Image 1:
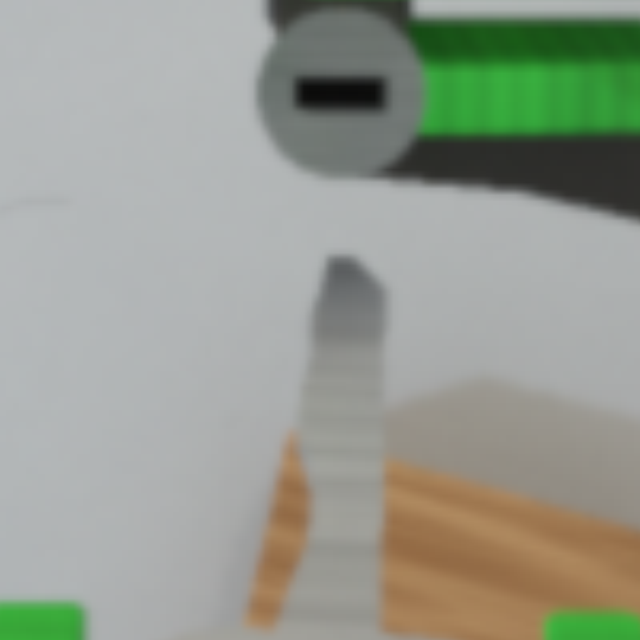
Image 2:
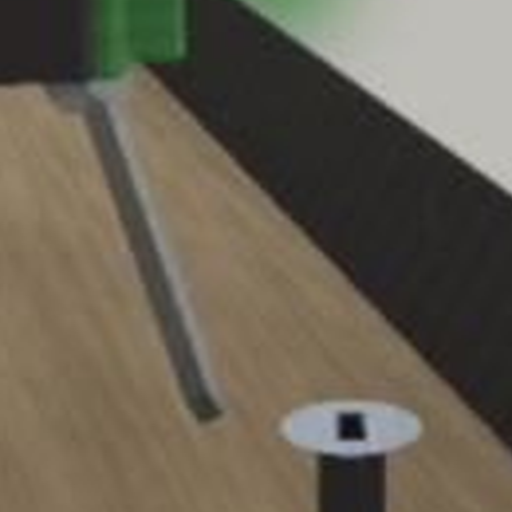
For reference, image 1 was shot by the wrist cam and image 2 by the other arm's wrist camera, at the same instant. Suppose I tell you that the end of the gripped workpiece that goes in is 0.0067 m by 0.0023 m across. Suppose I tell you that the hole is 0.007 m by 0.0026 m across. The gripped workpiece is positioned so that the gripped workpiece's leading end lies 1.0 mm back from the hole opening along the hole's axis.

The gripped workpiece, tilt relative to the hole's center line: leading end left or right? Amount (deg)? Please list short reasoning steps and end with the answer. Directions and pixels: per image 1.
Leading end at [341, 267]
20 mm back along its center line: [329, 502]
If it were straight, that would be at [342, 399]
The difference has a component of 14.4 px left
At about 15.79 px/mm, that's 14.4 / 15.79 = 0.9 mm
Its tail end leans asin(0.9 / 20) = 3° that way, so its leading end points right
So: 3° right

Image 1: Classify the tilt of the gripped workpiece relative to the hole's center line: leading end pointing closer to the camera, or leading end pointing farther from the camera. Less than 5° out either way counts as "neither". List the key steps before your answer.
If it were straight, the gripped workpiece would be seen about 22° from end-on
It's seen about 43° from end-on
Its tail end leans 43 - 22 = 21° farther from the camera, so its leading end points closer to the camera
So: Closer

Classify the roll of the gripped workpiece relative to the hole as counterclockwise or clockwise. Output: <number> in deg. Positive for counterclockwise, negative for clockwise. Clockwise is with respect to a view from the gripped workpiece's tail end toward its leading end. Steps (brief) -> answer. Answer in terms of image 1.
Across its leading end, its midline runs from [327, 267] to [354, 268]
Matched to the hole, that would run from [327, 267] to [354, 268]
So it's rolled about 0°
So: 0

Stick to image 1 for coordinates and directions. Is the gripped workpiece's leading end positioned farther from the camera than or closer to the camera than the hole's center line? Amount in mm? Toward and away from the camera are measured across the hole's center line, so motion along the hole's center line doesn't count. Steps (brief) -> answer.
Image 1: leading end at [341, 267], hole at [341, 93]
Image 2: leading end at [213, 416], hole at [351, 426]
Let g be the gap along the axis, d the offset away from image 1's camera, and s the offset to the right in image 1
s ≈ -0.2 mm
In image 1 it looks 12.3 mm out along the axis: 0.3 g + 0.95 d = 12.3
In image 2 it looks 0.9 mm out along the axis: 0.94 g - 0.01 d - 0.34 s = 0.9
Solving: g = 1.0 mm, d = 12.6 mm
So: 12.6 mm farther

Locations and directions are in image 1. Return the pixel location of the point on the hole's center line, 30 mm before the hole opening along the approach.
[343, 256]

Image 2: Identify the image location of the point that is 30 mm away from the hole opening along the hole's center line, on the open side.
[350, 94]

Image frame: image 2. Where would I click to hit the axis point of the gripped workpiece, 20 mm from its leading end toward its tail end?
[138, 207]

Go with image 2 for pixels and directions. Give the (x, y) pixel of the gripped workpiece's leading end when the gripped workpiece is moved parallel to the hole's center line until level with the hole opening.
[213, 427]

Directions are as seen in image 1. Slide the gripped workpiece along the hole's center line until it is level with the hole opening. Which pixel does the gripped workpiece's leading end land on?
[341, 262]

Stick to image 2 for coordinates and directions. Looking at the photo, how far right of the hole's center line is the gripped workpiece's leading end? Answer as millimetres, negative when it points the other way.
-12.5

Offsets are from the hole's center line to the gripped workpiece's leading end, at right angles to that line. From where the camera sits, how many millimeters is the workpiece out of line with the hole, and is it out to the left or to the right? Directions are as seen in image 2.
12.5 mm, to the left
